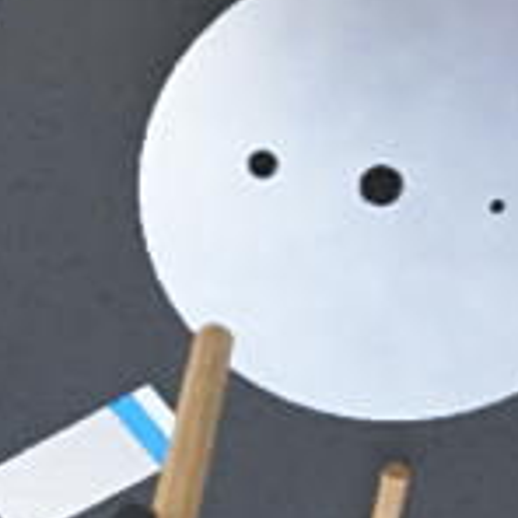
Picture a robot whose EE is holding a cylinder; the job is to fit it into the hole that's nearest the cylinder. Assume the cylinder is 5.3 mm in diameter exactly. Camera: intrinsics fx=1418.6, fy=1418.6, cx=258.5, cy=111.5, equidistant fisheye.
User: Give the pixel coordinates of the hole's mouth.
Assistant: x=262, y=164
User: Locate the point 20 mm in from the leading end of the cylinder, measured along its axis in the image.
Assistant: x=192, y=437
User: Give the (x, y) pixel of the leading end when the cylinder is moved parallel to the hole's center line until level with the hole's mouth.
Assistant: x=240, y=175
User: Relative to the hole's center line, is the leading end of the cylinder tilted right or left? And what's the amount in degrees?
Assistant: 3° right
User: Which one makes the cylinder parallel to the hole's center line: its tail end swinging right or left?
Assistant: right
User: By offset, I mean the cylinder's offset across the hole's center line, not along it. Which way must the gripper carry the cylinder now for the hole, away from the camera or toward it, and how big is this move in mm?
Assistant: Toward the camera, 2.6 mm.
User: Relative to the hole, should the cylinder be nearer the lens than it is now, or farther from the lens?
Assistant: Nearer
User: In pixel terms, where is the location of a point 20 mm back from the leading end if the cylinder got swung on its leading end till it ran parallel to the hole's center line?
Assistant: x=202, y=421
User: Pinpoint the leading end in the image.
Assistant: x=215, y=338
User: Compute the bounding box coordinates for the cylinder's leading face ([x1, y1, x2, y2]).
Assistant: [195, 322, 234, 353]
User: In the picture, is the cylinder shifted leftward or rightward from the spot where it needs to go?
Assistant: It's shifted leftward.
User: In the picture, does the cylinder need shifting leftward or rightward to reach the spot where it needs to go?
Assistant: It needs shifting rightward.
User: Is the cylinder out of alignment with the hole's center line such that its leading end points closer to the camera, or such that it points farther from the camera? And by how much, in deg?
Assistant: 8° closer
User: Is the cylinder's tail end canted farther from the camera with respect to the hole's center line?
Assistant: yes
